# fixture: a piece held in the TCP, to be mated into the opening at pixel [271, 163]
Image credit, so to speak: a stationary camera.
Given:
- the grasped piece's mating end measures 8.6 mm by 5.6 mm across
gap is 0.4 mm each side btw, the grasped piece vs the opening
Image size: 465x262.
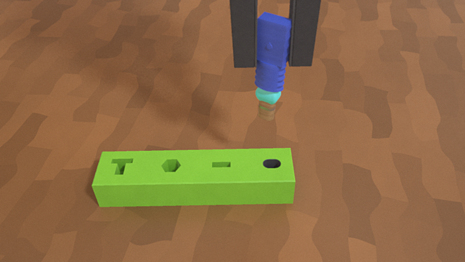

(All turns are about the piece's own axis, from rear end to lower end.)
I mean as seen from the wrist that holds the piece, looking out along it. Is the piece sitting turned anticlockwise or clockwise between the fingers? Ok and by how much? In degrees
clockwise, 29°
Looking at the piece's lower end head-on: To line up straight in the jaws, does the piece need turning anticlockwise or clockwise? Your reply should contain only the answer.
clockwise
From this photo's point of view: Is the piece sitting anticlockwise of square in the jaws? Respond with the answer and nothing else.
no
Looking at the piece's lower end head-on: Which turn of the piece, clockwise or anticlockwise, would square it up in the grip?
clockwise
